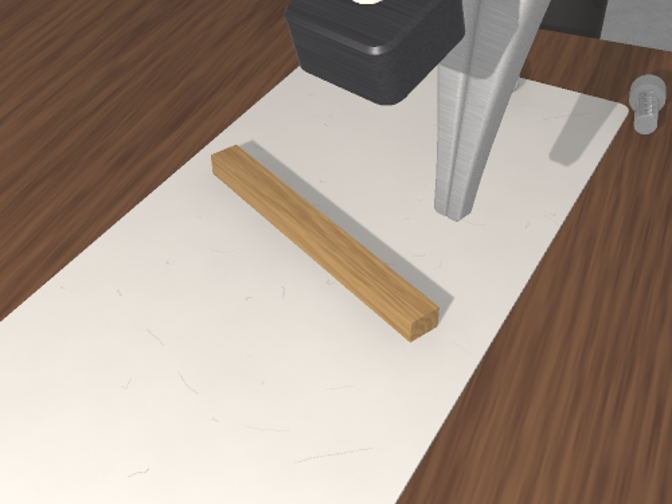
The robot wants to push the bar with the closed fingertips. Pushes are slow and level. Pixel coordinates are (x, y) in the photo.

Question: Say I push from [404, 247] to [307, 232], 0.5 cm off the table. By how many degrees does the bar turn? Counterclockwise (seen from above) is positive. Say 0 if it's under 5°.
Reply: 0

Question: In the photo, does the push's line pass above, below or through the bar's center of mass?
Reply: Through it

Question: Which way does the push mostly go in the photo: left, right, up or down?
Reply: left
